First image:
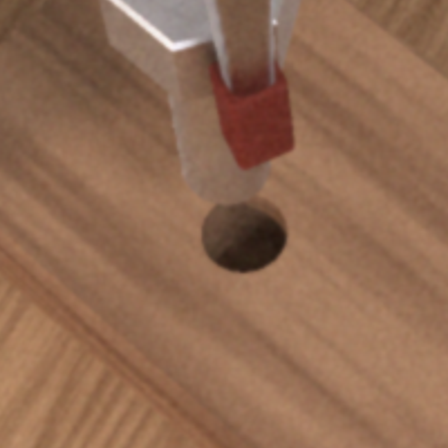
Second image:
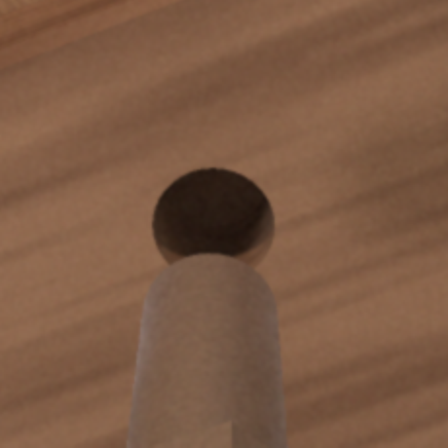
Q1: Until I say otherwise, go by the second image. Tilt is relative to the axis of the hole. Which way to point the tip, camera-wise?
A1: Away from the camera.

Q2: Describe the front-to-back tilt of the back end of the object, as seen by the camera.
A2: Leaning away from the camera

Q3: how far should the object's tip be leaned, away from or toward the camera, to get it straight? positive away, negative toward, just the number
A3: +2°

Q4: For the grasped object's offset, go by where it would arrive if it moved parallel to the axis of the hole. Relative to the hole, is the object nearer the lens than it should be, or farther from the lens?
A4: Nearer
